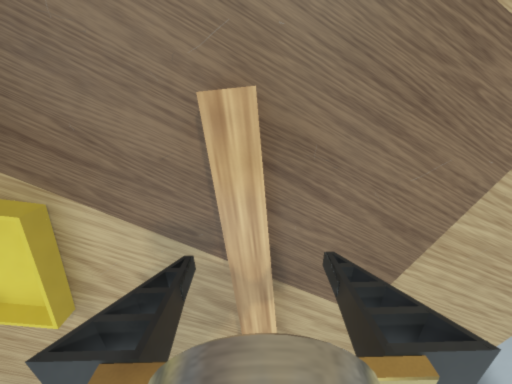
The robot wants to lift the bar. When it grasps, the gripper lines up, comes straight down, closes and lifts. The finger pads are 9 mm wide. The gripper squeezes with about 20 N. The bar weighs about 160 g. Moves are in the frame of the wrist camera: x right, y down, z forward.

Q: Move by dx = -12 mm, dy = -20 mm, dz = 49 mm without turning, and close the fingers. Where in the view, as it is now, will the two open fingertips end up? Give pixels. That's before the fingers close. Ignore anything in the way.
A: [197, 216] and [287, 213]

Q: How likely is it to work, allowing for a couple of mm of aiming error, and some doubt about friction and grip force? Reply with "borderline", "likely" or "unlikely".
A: likely

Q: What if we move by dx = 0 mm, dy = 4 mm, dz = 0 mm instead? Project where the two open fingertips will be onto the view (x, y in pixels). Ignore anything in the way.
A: [194, 270] and [323, 266]

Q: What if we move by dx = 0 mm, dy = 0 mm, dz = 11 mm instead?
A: [200, 255] and [317, 252]

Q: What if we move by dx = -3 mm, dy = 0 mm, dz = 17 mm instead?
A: [197, 253] and [309, 250]

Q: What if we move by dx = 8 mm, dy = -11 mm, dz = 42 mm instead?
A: [222, 228] and [316, 225]
